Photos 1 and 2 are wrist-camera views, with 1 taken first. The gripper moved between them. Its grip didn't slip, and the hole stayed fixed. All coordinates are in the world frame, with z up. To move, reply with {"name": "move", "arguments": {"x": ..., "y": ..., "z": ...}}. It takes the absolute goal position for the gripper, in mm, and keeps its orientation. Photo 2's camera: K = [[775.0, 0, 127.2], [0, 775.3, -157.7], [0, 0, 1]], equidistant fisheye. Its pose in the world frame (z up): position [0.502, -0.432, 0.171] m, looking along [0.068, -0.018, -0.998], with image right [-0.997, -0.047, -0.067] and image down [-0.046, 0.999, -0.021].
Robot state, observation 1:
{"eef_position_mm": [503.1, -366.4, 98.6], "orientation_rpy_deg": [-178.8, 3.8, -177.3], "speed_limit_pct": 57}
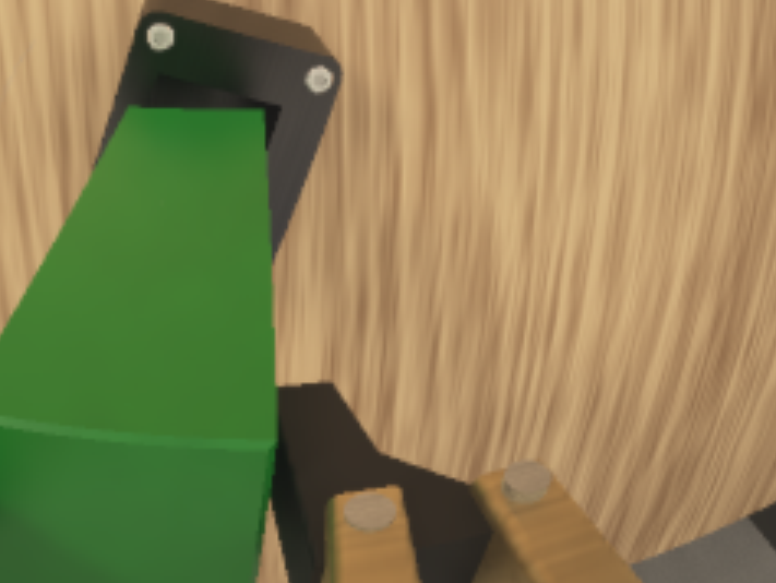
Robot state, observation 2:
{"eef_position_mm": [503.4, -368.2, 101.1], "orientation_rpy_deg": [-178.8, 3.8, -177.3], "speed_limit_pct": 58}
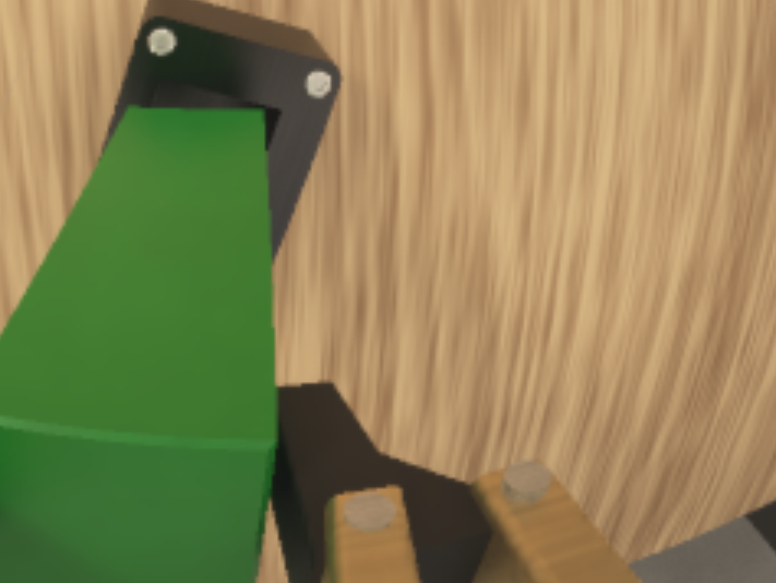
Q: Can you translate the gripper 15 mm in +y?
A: {"name": "move", "arguments": {"x": 503.4, "y": -353.2, "z": 101.1}}
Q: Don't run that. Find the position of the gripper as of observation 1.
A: [503.1, -366.4, 98.6]
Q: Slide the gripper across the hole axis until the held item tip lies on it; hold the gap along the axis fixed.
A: {"name": "move", "arguments": {"x": 501.4, "y": -367.7, "z": 101.1}}
